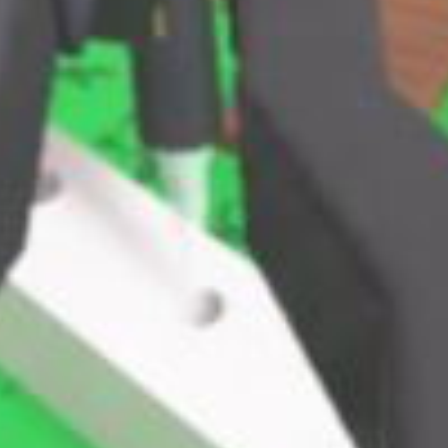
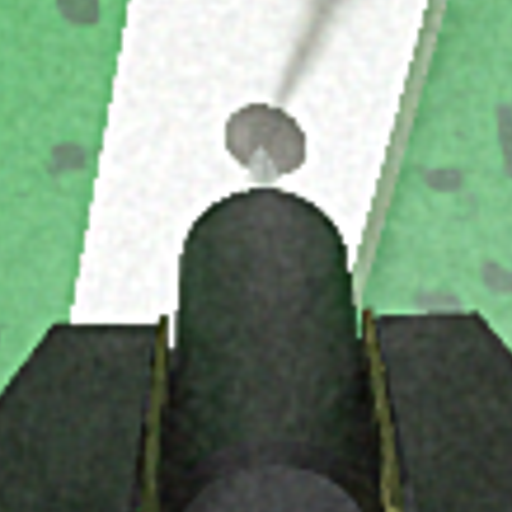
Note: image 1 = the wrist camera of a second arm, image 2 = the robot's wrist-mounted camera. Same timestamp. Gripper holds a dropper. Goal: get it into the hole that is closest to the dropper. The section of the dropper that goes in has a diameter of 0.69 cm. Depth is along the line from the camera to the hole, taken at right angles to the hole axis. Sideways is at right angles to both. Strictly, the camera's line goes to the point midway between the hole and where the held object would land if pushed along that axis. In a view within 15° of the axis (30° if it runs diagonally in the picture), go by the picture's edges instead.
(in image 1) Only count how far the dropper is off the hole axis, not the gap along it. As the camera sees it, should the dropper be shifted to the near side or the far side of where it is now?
the near side
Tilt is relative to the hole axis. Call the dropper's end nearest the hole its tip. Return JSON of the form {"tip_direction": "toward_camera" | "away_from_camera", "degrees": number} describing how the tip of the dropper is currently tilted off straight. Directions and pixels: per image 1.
{"tip_direction": "toward_camera", "degrees": 22}
